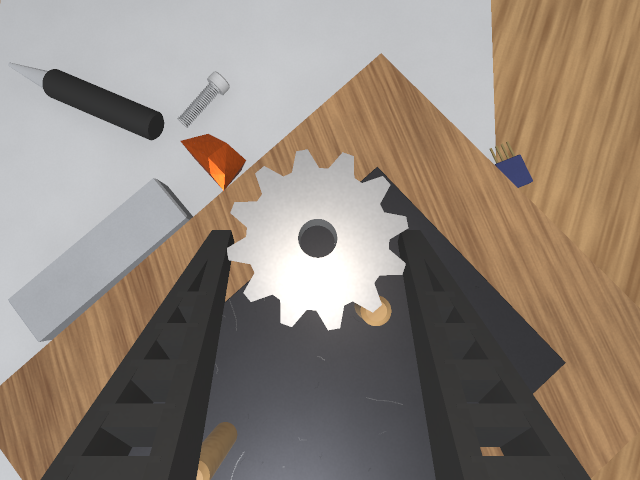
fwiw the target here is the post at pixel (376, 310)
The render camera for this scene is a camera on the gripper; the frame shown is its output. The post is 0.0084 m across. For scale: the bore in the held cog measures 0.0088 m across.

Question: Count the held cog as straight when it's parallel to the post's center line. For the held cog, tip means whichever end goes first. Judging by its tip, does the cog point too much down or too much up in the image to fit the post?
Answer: up
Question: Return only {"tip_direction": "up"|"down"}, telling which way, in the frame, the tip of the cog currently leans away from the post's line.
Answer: {"tip_direction": "up"}
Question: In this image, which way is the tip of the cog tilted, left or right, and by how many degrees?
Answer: Left, 2.6 degrees
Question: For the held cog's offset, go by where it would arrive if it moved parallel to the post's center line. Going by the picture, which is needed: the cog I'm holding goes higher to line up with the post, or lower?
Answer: lower
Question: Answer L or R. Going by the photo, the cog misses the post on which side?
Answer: L
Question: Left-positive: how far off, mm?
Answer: 15.7 mm
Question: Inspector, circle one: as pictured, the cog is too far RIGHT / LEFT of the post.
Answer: Left
